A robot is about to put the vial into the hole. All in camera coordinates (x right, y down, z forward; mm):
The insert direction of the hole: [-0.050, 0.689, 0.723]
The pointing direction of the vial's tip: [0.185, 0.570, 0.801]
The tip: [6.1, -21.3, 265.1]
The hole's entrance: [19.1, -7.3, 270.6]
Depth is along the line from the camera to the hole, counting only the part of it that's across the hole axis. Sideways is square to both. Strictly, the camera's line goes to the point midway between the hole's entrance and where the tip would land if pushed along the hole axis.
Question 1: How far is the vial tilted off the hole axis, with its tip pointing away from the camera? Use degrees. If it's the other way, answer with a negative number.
10
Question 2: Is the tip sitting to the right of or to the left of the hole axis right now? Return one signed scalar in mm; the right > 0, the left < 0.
-14.3
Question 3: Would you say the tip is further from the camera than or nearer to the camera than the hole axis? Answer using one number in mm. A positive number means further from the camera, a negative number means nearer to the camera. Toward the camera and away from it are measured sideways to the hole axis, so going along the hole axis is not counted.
4.8
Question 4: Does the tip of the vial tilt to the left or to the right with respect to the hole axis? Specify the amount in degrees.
Right, 12 degrees
